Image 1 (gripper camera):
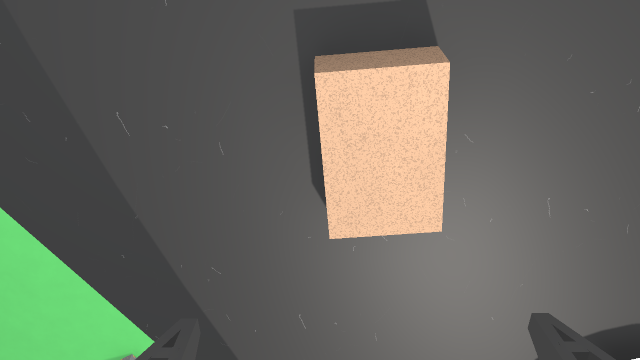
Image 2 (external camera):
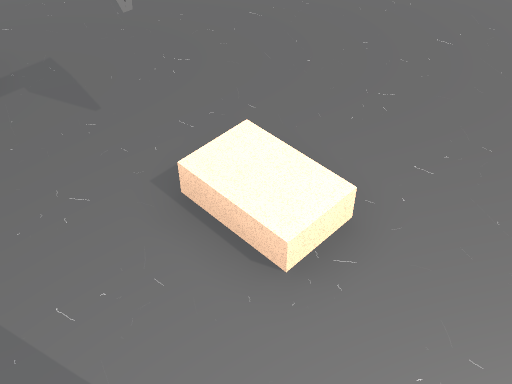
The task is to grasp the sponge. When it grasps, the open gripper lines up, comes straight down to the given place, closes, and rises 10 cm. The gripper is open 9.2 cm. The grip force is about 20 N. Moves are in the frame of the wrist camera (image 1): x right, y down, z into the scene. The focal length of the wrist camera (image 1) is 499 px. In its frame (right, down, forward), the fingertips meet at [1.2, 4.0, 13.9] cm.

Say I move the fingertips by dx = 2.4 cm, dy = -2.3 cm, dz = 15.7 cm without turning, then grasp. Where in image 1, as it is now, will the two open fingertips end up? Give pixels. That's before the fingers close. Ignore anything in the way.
[303, 210] and [458, 207]

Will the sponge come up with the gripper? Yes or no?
Yes
